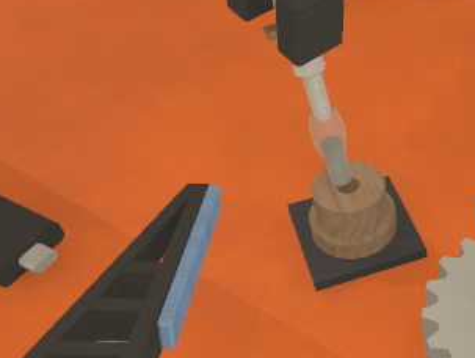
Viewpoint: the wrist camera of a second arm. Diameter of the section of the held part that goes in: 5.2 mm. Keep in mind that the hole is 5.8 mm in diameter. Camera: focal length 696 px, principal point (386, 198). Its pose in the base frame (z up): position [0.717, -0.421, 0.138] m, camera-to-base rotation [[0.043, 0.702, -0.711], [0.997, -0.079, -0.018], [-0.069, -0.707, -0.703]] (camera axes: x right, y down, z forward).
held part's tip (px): (341, 179)
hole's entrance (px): (348, 185)
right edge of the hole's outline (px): (359, 183)
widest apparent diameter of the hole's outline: 23 px
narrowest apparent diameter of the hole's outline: 16 px
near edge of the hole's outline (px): (349, 193)
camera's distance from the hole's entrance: 17.5 cm
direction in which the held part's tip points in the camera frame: [0.18, 0.75, 0.64]
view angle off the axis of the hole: 47 deg
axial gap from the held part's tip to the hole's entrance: 1.4 mm
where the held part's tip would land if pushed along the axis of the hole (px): (342, 183)

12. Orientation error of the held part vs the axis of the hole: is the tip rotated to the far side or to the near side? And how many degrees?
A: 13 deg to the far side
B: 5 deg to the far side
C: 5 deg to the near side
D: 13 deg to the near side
C

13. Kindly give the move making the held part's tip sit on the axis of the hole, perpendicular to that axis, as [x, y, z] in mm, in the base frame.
[0.9, 1.4, 0.0]

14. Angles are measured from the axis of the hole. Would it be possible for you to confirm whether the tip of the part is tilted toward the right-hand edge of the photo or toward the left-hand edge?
It is tilted toward the right-hand edge.

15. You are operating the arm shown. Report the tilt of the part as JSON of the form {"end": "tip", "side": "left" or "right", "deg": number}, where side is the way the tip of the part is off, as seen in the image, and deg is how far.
{"end": "tip", "side": "right", "deg": 6}

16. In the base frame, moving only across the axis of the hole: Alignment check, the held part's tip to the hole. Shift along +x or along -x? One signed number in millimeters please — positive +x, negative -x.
0.9

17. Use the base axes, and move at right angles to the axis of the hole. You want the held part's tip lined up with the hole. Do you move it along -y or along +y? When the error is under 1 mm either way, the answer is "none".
+y

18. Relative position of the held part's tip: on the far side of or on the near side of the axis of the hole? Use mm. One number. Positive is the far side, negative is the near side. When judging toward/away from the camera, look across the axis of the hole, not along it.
1.0

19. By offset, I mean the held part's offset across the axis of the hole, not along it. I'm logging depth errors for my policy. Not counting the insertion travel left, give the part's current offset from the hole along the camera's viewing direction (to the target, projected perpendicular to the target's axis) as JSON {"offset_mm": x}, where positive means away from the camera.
{"offset_mm": 1.0}

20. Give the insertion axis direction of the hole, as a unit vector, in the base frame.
[0.00, 0.00, -1.00]
